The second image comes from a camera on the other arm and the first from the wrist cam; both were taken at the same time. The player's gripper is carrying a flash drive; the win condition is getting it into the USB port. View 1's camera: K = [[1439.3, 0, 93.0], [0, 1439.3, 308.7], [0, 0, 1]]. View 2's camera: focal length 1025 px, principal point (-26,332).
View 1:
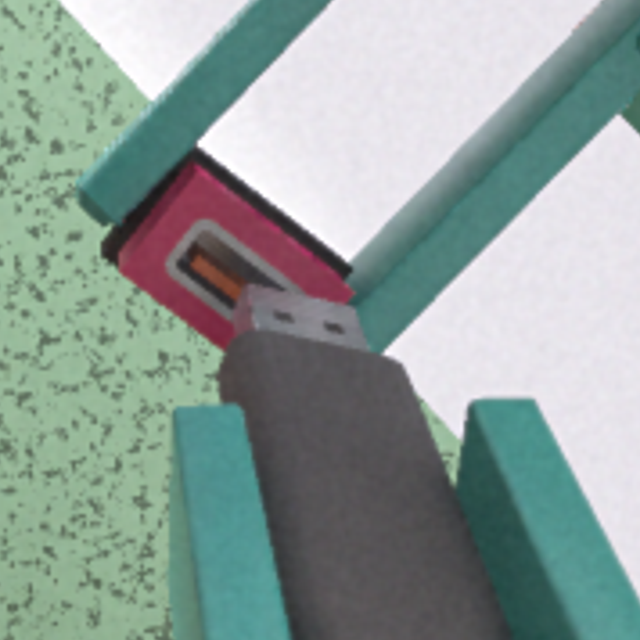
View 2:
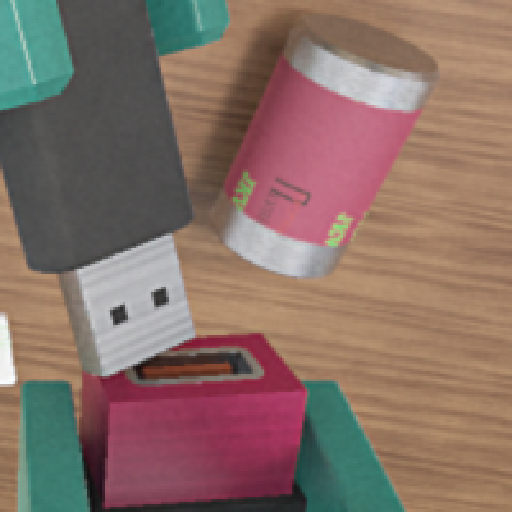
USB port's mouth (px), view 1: (236,283)
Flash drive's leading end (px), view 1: (292,312)
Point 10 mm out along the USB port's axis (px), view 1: (244,300)
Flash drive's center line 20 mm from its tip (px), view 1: (325,424)
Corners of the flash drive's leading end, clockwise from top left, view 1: (244,281), (355,306), (340,342), (230,318)
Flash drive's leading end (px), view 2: (140,355)
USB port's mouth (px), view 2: (190,365)
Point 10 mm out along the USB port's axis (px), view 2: (198,281)
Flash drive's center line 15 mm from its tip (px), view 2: (105,218)
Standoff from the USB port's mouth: 2.4 mm
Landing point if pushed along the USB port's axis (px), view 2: (138,375)
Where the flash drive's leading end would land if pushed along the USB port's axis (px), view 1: (290,307)
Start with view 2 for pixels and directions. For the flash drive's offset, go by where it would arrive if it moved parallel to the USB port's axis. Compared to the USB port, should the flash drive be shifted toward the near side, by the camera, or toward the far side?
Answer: Toward the far side, 3.2 mm.
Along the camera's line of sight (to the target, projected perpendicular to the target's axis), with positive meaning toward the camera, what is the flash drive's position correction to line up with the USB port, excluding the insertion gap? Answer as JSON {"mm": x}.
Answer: {"mm": -3.2}
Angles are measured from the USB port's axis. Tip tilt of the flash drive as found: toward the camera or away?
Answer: As found, the tip is tilted 9° toward the camera.
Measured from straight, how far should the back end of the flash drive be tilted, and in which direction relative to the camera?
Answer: 9°, toward the camera
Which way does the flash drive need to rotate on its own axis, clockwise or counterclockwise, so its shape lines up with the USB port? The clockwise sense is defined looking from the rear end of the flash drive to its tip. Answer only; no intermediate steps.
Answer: Clockwise
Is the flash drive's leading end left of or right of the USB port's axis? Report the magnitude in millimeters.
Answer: 5.3 mm left
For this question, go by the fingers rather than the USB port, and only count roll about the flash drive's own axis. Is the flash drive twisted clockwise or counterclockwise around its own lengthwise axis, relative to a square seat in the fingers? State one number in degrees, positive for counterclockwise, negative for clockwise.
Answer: -16
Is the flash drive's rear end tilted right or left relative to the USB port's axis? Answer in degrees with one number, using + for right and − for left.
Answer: -17
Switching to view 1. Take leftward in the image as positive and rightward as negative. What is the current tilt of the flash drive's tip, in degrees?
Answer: 3°
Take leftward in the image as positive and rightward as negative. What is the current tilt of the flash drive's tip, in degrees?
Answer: 3°
